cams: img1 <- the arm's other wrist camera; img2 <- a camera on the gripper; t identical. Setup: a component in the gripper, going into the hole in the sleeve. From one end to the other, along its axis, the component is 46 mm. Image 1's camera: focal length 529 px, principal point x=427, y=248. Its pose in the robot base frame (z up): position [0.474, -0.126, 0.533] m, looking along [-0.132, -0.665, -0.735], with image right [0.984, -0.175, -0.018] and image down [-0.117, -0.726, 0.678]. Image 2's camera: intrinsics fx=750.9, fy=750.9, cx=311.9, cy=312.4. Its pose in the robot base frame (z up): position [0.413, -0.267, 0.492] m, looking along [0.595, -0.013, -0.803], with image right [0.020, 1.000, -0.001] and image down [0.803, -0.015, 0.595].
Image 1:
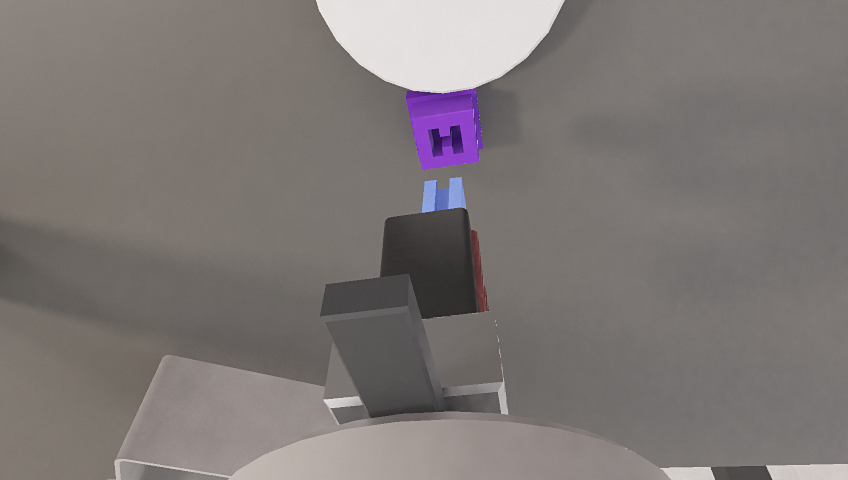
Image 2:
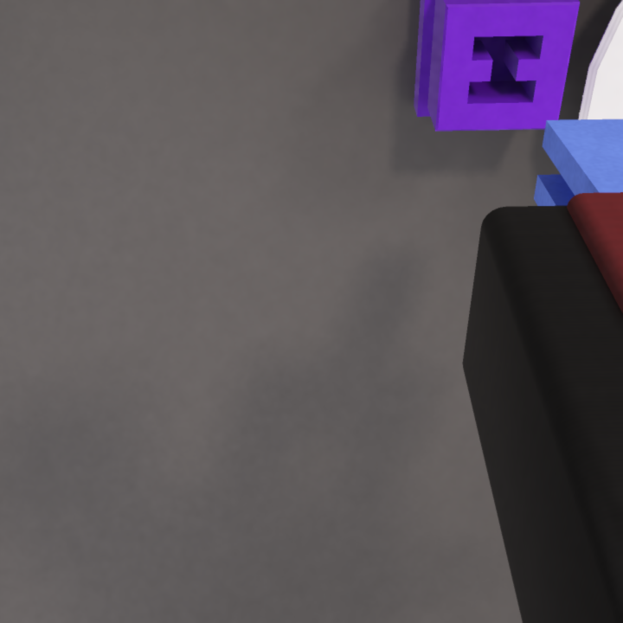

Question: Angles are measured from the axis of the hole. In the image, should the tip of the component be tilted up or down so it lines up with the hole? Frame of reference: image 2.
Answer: up
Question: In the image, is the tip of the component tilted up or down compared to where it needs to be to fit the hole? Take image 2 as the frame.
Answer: down
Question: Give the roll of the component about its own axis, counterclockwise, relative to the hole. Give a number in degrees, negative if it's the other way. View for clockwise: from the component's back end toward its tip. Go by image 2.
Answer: 0.0
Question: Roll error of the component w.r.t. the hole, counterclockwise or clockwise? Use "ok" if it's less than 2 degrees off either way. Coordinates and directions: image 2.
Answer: ok
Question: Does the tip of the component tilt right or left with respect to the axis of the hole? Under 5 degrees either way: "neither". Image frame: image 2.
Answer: neither
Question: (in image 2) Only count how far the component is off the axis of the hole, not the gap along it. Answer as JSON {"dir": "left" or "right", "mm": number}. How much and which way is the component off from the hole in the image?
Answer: {"dir": "right", "mm": 3.3}
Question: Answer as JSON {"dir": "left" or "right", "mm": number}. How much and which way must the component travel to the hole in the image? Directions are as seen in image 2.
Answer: {"dir": "left", "mm": 3.3}
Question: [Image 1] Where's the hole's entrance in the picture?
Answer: x=446, y=141
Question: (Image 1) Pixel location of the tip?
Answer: x=445, y=192
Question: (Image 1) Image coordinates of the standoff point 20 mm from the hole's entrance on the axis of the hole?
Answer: x=446, y=171
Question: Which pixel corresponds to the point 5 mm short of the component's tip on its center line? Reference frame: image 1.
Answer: x=445, y=201
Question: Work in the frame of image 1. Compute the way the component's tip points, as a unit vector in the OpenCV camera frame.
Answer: [0.05, -0.68, 0.73]
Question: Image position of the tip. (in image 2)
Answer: x=580, y=157
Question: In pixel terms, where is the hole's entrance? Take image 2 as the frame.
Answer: x=504, y=70
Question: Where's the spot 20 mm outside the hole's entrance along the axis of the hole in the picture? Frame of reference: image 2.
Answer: x=529, y=112
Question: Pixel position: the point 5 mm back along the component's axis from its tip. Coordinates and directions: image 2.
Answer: x=591, y=172
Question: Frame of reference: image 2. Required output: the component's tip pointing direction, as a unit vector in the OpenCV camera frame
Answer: [0.00, -0.57, 0.82]
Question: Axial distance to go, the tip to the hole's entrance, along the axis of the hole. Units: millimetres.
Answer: 36.9 mm
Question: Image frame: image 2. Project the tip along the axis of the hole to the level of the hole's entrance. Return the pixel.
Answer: x=522, y=70
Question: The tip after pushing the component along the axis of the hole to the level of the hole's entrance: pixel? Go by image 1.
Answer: x=445, y=134
